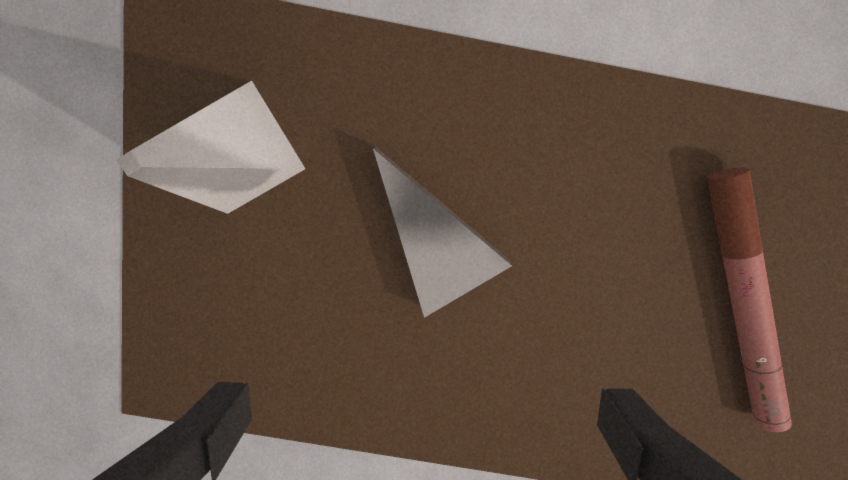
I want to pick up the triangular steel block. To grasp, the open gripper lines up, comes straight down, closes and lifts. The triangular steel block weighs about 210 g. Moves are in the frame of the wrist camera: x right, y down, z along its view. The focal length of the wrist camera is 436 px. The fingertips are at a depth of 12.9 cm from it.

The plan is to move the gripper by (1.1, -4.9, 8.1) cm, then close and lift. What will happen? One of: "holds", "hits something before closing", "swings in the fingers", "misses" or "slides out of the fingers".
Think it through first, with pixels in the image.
Open fingertips: (340, 237) and (553, 240)
Their height above the table: 0.8 cm
Way in: clear.
The fingers overlap it by 0.6 cm from their tips.
Width at the pads: 4.6 cm
Once gripped, the pads press on it about 15° from head-on.
Weight: about 210 g
Center of mass: (437, 243), 0.3 cm horizontally from the middle of where it's gripped
The pads can hold that.
Answer: holds
